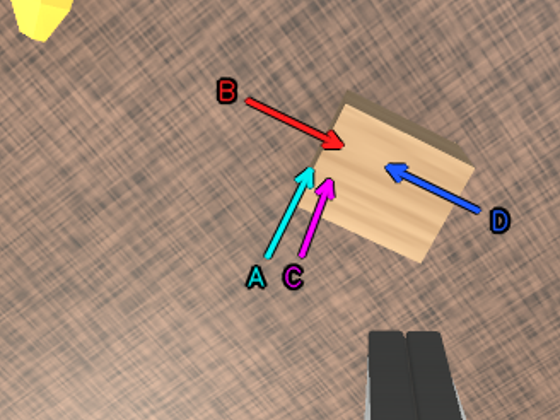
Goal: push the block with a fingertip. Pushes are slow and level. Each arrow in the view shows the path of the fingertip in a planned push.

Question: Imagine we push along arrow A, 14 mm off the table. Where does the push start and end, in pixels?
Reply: From (267, 256) to (310, 170)

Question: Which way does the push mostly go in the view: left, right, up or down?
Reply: up

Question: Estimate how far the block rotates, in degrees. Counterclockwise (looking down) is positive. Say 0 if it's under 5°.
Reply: -23
